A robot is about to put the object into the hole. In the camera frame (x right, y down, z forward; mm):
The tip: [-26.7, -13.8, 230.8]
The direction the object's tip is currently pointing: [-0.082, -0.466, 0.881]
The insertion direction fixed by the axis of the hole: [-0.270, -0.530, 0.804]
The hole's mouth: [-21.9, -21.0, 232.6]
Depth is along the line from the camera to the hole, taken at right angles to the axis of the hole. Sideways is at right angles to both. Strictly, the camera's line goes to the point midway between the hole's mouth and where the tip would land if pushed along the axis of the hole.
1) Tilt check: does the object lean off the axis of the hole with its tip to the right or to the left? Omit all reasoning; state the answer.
Right

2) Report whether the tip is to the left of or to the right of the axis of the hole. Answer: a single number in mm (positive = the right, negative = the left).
-7.2

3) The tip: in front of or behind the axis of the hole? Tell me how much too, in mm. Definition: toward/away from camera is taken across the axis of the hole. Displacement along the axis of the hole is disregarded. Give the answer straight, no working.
Behind, 3.1 mm

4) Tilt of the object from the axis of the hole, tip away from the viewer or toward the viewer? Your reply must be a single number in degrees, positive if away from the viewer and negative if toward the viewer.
8.4
